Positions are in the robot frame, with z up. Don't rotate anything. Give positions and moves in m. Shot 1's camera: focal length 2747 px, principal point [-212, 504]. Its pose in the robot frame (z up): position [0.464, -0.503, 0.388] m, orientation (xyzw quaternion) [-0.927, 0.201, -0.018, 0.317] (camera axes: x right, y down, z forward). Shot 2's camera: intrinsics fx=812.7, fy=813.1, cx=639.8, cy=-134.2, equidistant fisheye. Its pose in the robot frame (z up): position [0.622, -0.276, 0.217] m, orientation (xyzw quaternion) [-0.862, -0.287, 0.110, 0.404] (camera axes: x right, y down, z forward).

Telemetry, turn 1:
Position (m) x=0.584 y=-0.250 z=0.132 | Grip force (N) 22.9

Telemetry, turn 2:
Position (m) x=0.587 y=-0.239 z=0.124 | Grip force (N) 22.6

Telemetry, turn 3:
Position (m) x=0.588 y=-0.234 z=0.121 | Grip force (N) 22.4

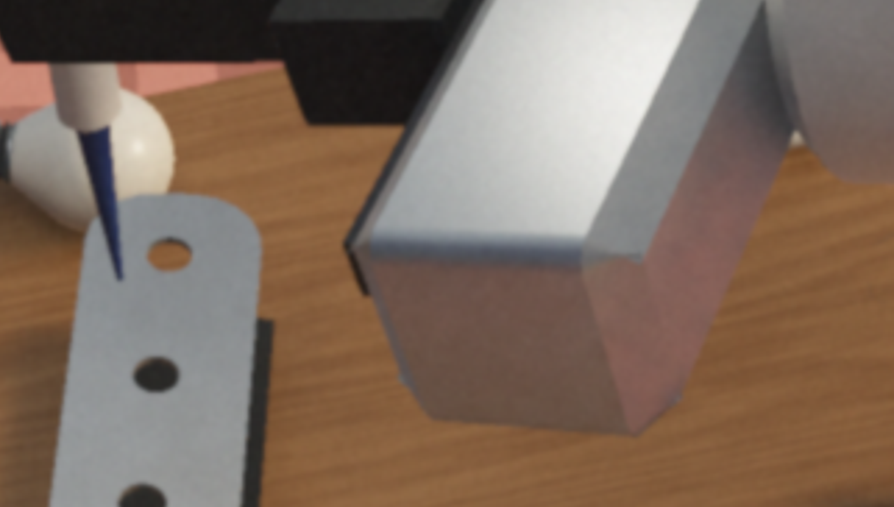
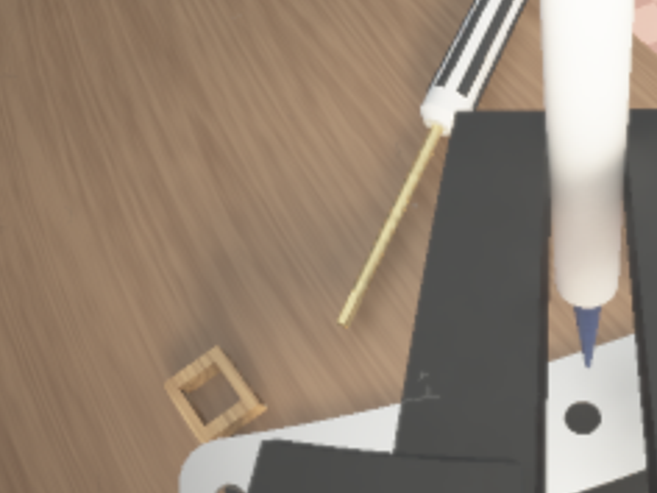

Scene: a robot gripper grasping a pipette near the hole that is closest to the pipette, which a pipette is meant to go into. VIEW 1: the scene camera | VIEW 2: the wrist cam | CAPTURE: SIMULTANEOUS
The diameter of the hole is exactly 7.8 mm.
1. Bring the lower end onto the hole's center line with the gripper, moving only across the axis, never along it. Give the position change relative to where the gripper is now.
x=0.003 y=-0.007 z=0.000

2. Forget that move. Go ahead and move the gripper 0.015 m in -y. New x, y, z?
x=0.588 y=-0.249 z=0.121

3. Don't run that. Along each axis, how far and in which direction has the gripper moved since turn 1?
x=0.004 y=0.016 z=-0.011
